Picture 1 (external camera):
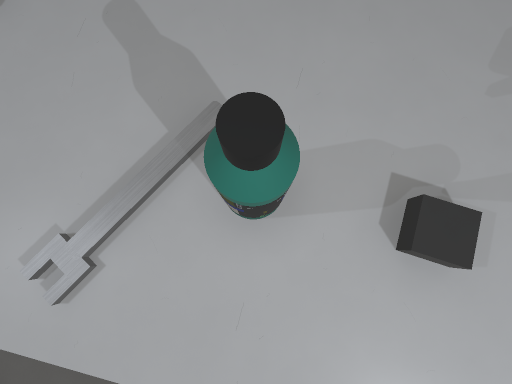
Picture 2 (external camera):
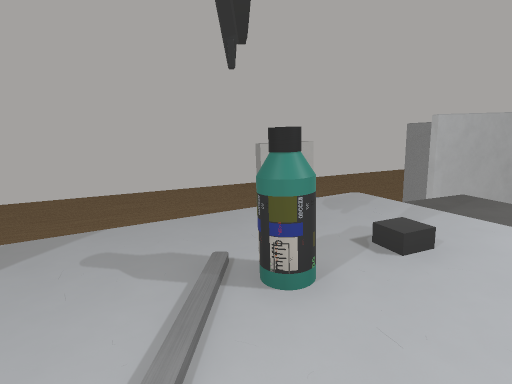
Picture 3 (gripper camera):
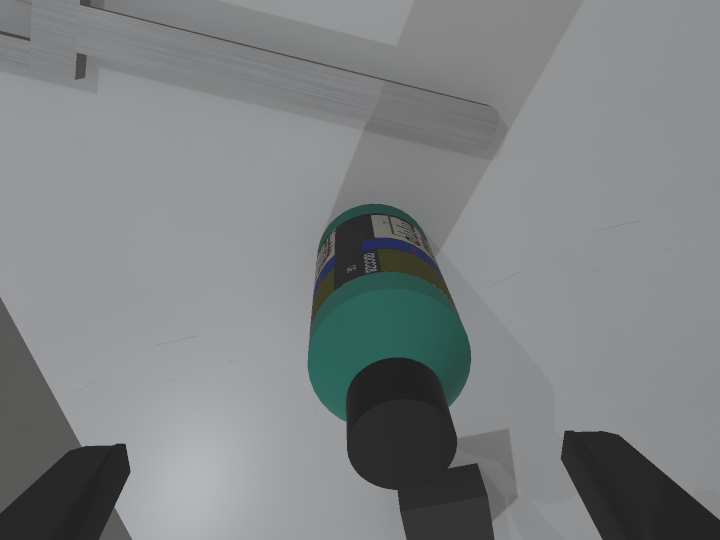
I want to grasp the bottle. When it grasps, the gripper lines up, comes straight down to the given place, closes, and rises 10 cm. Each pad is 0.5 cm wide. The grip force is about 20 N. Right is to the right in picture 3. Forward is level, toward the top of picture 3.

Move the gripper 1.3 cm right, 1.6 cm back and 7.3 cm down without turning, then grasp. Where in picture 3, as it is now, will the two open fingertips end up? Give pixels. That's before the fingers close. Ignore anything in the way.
[273, 326] and [510, 320]

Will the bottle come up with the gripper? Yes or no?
No

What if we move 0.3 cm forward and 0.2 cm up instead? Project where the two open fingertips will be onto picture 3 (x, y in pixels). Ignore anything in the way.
[121, 449] and [568, 436]

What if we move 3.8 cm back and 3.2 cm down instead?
[200, 501] and [491, 491]

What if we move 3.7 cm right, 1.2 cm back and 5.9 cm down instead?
[362, 337] and [620, 331]

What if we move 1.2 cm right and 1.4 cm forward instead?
[199, 374] and [654, 363]

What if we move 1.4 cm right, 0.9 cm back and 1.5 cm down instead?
[240, 440] and [601, 429]

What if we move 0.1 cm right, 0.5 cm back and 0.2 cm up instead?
[133, 494] and [566, 481]
